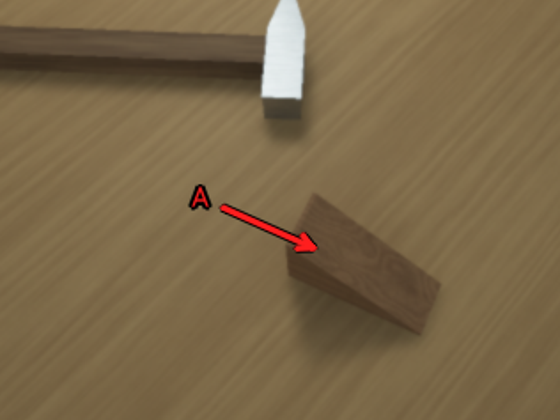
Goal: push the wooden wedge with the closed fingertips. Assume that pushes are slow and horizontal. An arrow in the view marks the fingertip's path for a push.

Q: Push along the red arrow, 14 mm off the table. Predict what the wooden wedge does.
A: It slides along with almost no turn.
